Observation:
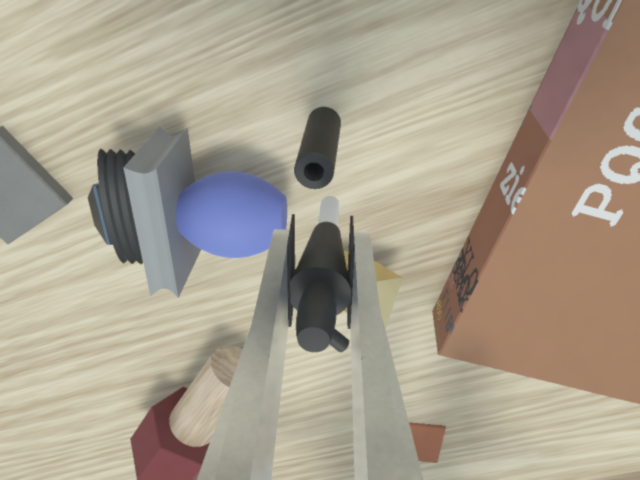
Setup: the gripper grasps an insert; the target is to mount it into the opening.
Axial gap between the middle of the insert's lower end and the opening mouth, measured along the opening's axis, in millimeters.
5 mm
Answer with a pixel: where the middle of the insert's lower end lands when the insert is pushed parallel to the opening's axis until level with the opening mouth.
[331, 195]
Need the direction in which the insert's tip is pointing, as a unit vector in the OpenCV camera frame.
[0.06, -0.52, 0.85]
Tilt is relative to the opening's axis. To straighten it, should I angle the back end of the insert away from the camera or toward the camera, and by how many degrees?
Away from the camera, 1.9 degrees
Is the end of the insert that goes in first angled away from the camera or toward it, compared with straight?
away
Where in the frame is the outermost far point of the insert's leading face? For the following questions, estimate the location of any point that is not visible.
[328, 212]
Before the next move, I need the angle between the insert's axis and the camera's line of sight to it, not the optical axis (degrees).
27.3 deg
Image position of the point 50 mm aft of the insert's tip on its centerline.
[316, 319]
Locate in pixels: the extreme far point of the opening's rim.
[312, 181]
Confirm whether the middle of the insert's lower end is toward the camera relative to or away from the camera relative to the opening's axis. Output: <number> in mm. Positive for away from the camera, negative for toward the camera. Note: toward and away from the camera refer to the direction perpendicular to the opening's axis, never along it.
+6
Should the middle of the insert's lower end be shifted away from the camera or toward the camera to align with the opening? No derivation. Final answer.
Toward
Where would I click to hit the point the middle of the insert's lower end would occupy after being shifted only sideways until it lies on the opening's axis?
[312, 179]
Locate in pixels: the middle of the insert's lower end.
[330, 204]
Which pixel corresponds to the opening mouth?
[313, 171]
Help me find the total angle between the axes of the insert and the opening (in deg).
2.0 deg
